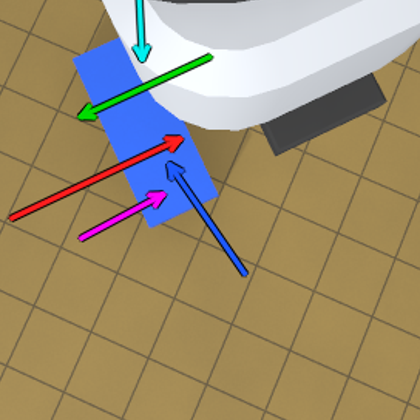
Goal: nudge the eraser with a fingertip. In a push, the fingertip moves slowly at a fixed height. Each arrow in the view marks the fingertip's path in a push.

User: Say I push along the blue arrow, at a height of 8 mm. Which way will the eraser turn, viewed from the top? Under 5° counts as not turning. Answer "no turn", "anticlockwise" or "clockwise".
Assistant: no turn
